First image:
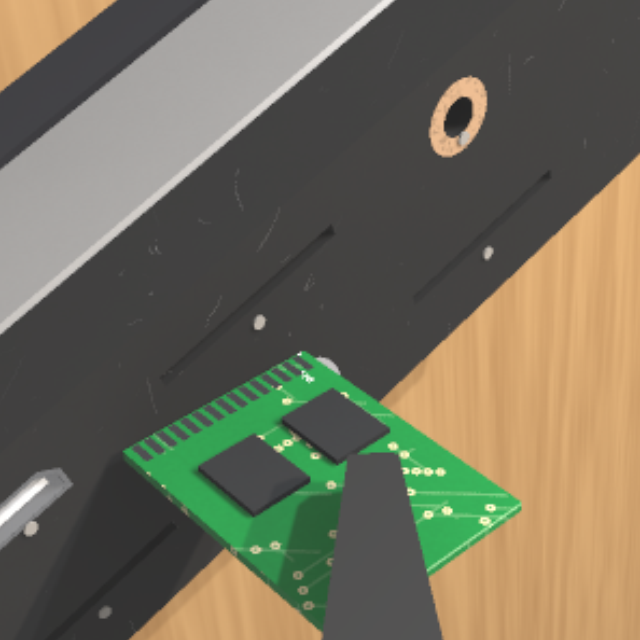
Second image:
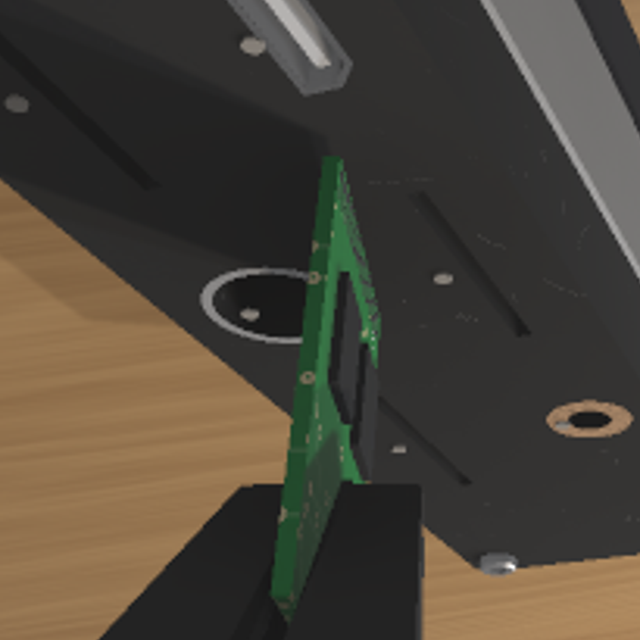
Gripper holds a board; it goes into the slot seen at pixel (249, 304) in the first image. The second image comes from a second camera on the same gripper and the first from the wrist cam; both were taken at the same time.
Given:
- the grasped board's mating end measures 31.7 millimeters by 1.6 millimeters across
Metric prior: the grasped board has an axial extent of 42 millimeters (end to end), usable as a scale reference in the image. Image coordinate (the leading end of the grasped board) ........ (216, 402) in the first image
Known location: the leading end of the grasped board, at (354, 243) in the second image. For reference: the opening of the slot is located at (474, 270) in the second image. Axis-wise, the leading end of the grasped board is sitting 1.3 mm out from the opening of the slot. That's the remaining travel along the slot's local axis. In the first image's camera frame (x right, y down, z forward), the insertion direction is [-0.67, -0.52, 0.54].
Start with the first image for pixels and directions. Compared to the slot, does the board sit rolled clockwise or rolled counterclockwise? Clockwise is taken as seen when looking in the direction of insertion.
clockwise

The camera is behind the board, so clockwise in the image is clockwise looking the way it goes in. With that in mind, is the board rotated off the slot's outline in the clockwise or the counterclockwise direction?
It's rotated off in the clockwise direction.

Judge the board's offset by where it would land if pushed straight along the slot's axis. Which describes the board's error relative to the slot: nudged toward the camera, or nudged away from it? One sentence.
It's nudged away from the camera.

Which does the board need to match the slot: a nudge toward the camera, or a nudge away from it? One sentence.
It needs a nudge toward the camera.

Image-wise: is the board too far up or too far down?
Too far down

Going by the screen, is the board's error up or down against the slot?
The error is down on the screen.
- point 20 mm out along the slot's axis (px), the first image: (349, 373)
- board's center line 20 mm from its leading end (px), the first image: (312, 476)
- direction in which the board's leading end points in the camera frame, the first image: [-0.67, -0.52, 0.54]
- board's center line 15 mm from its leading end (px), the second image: (342, 372)
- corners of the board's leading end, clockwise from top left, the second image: (323, 154), (340, 154), (380, 317), (366, 317)
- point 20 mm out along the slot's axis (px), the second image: (468, 438)
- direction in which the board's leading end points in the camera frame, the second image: [0.00, -0.83, 0.56]
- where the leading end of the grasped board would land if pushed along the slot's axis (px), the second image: (355, 233)
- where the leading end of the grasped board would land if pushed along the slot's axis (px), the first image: (211, 398)
